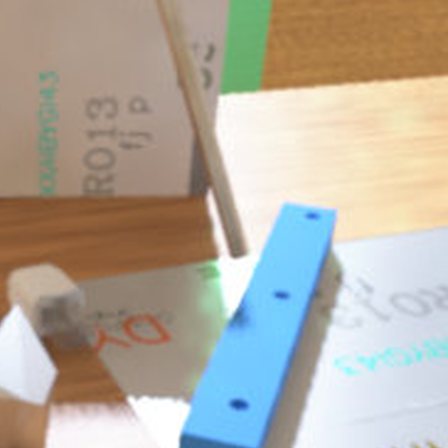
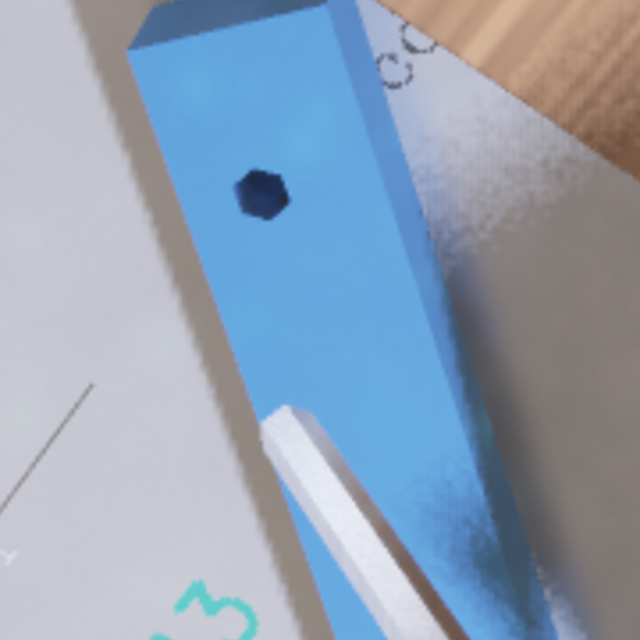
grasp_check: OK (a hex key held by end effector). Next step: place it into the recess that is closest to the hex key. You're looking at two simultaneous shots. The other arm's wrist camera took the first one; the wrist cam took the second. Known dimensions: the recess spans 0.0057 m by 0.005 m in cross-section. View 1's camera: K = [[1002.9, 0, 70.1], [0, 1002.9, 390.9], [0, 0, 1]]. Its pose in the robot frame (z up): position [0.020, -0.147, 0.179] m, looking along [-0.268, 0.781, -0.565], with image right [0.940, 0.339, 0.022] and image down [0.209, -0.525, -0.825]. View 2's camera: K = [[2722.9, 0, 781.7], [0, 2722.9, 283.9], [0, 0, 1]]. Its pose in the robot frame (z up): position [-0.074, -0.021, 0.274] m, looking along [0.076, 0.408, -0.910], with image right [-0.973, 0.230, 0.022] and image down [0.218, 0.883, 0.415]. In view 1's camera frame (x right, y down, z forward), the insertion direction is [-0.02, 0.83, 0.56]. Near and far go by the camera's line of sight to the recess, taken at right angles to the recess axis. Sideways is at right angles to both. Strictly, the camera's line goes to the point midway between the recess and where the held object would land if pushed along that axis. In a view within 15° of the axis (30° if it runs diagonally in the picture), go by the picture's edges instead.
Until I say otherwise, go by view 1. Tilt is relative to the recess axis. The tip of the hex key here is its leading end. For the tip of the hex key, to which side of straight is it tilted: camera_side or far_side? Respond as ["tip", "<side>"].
["tip", "camera_side"]
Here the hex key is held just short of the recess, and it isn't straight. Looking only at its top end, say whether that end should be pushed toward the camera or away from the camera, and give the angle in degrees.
Toward the camera, 14°
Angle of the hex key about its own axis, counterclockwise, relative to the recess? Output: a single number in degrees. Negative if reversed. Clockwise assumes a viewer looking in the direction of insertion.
-15
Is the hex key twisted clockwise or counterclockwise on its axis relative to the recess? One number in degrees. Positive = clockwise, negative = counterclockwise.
15
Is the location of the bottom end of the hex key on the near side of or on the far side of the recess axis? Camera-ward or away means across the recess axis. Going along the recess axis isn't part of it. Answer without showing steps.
Far side
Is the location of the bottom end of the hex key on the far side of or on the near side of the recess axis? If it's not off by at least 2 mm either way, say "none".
Far side
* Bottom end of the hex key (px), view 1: (240, 258)
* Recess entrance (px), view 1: (239, 404)
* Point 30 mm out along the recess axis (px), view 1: (253, 302)
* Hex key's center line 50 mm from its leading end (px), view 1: (182, 51)
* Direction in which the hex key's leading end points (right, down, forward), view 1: [0.31, 0.91, 0.26]
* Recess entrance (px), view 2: (261, 194)
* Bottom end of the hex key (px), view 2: (285, 428)
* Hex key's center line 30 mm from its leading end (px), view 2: (412, 614)
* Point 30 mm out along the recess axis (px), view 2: (208, 329)
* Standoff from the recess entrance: 37.0 mm
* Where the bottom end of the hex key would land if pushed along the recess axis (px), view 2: (340, 251)
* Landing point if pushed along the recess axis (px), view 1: (224, 384)
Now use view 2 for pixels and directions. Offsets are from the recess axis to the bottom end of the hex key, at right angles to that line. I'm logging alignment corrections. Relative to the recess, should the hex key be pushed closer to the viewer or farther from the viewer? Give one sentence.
It should be pushed closer to the viewer.
